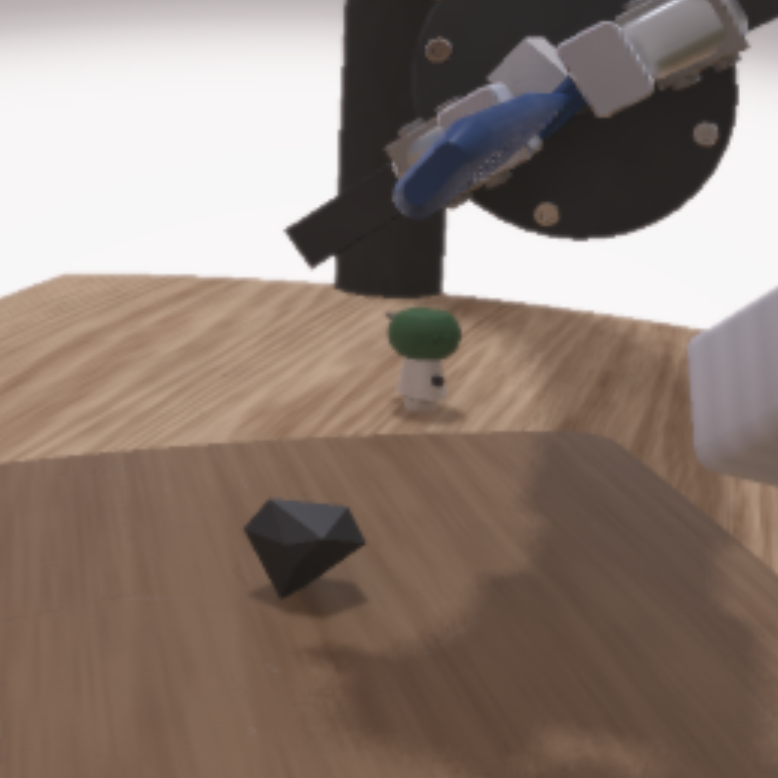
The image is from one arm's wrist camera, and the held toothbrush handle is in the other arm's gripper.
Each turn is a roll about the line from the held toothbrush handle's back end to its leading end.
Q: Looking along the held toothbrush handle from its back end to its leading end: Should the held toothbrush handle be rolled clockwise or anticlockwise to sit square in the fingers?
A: anticlockwise

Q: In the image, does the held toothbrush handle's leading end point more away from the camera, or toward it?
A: toward
